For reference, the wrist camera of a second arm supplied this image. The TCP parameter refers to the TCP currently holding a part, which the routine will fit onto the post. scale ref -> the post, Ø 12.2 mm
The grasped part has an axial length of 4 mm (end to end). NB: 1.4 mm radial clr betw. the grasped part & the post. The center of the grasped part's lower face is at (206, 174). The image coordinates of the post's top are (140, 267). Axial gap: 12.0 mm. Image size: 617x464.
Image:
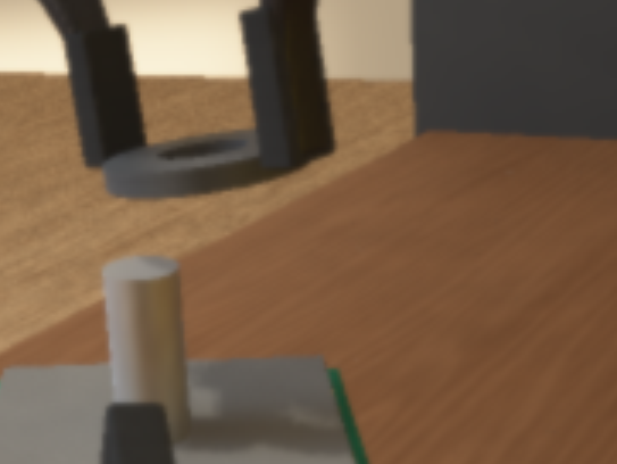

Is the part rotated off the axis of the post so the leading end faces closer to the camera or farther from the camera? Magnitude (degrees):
4° closer
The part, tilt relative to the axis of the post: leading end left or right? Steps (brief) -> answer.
Leading end at (206, 174)
10 mm back along its center line: (197, 115)
If it were straight, that would be at (202, 115)
The difference has a component of 5.1 px left
At about 6.25 px/mm, that's 5.1 / 6.25 = 0.8 mm
Its top leans asin(0.8 / 10) = 5° that way, so its leading end points right
Answer: Right
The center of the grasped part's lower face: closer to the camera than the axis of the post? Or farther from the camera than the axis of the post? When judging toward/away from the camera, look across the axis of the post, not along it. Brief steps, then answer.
Leading end at (206, 174), post at (140, 267)
Gap along the axis ≈ 12.0 mm
Pushed straight on, it lands at (211, 244)
Its miss has a component of 18.8 px farther from the camera
Scale that way ≈ 1.89 px/mm
Offset = 18.8 / 1.89 = 9.9 mm
Answer: Farther
